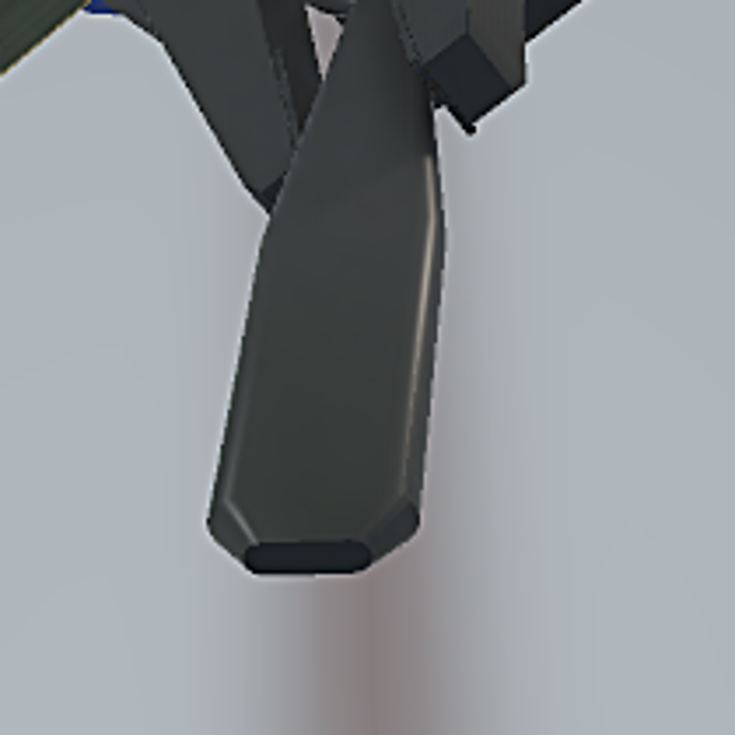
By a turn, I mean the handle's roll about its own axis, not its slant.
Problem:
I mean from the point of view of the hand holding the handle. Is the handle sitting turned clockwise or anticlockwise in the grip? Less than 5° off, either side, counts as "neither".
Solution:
Anticlockwise

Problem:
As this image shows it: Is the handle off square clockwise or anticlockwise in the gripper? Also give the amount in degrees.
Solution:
31° clockwise

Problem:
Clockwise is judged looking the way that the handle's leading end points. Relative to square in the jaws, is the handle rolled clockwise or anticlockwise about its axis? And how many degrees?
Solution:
31° anticlockwise

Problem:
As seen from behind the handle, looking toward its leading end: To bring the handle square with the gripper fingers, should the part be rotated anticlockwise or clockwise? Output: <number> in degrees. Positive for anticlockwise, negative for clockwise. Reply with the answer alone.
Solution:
-31
